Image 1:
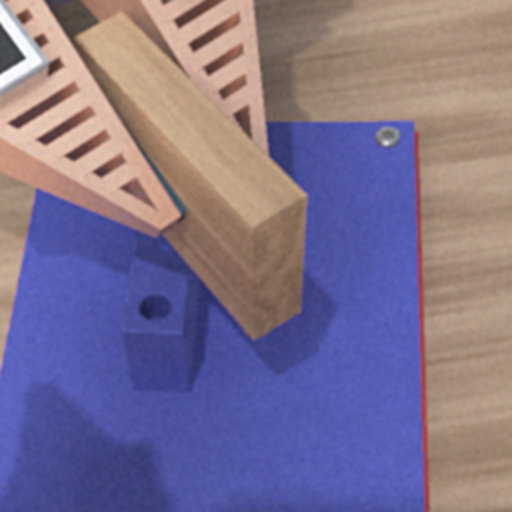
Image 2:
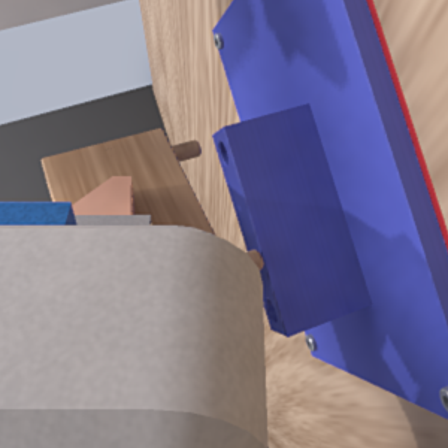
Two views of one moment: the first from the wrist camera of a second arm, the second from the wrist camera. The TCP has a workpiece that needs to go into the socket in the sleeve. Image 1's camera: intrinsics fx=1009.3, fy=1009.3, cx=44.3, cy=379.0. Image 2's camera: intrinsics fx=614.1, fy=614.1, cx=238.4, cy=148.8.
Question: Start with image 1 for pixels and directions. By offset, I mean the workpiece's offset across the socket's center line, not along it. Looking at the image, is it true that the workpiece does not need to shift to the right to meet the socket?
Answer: Yes

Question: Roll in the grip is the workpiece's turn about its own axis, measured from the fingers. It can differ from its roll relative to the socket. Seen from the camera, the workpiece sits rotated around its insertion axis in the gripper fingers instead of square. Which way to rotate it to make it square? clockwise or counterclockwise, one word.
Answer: counterclockwise

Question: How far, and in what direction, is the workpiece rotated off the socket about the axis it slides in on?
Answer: 38 degrees counterclockwise

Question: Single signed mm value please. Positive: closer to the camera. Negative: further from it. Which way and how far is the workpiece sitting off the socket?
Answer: 9.2

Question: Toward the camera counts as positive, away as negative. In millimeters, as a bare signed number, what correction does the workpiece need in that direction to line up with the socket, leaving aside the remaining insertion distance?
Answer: -9.2

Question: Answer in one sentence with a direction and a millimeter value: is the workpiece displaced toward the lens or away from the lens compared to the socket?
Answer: It is displaced 9.2 mm toward the lens.
